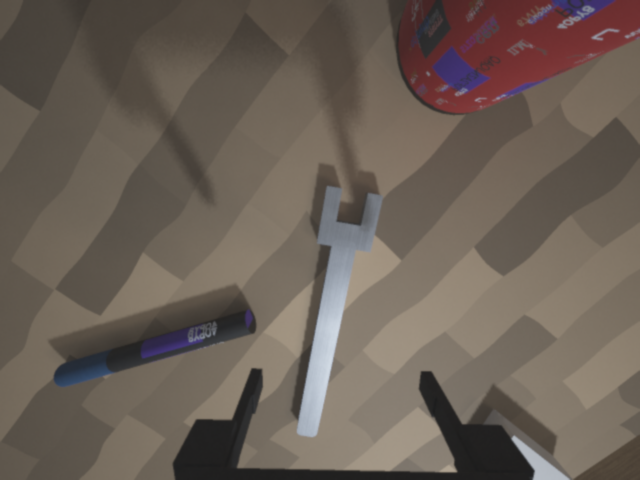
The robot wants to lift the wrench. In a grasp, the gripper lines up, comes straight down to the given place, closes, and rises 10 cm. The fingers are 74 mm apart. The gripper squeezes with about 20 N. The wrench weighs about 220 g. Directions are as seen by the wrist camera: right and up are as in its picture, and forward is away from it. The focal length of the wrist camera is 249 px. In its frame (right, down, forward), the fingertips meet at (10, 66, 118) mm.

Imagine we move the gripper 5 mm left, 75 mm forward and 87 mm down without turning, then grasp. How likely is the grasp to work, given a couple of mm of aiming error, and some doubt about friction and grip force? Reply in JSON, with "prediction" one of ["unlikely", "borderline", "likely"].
{"prediction": "unlikely"}

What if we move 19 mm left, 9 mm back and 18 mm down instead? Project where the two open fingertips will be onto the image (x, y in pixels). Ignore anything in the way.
(214, 429) and (383, 432)

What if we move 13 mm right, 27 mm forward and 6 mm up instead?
(296, 341) and (423, 343)

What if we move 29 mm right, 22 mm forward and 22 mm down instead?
(323, 394) and (454, 397)

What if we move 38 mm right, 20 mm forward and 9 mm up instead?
(338, 340) and (472, 342)

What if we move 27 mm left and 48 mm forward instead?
(239, 337) and (350, 339)

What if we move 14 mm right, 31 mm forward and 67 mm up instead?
(297, 237) and (421, 238)

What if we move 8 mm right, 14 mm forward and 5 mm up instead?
(284, 353) and (424, 355)
